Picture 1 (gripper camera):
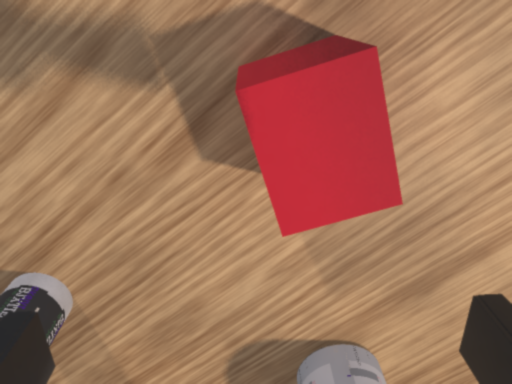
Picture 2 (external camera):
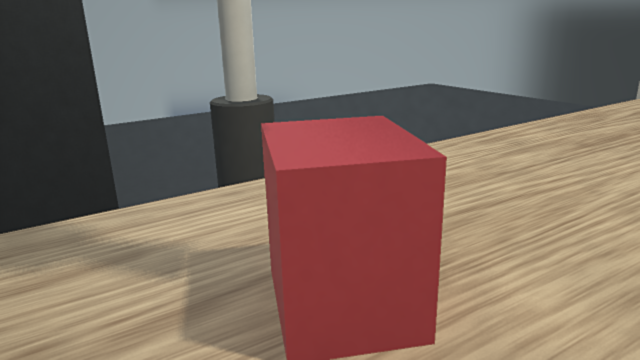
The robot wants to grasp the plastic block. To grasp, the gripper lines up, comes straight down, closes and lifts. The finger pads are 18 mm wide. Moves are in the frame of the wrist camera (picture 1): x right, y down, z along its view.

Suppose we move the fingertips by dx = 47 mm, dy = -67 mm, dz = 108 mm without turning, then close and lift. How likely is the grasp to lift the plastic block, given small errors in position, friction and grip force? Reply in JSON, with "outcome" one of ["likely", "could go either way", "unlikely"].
{"outcome": "could go either way"}

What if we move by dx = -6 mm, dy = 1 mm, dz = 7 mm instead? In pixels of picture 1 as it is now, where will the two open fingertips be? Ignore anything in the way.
(39, 333) and (430, 318)

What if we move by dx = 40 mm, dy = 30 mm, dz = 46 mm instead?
(224, 373) and (506, 362)

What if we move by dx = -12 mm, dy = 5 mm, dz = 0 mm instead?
(1, 359) and (418, 343)

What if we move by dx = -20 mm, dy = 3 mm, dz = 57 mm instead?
(73, 293) and (338, 284)

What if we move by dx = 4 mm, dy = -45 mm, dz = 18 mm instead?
(92, 163) and (445, 151)

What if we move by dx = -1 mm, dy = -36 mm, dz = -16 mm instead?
(4, 195) and (501, 178)
